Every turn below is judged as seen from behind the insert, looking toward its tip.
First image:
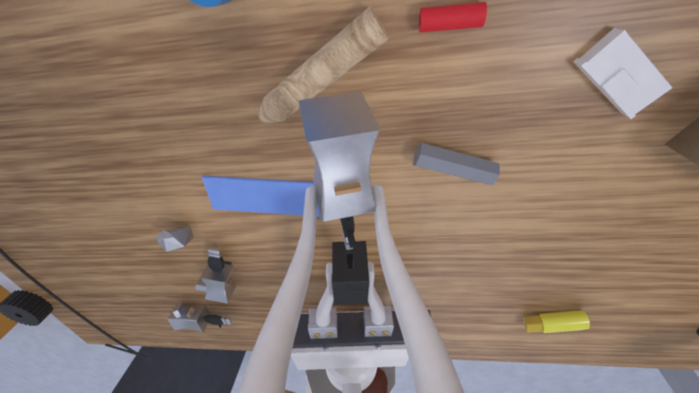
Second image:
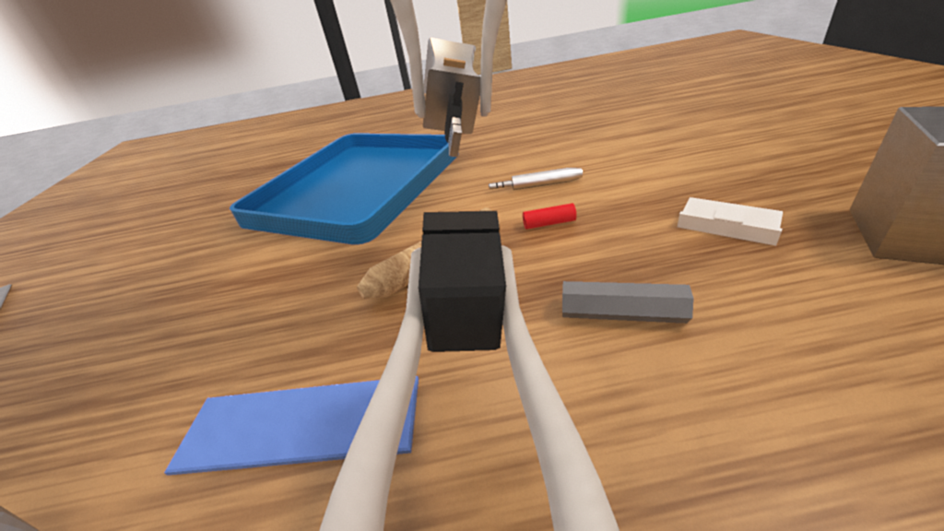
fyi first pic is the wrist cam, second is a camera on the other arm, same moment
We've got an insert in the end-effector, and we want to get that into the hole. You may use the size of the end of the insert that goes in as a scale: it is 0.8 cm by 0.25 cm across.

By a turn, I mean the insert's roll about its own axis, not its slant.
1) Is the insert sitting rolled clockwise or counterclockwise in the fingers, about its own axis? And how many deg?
Counterclockwise, 10°
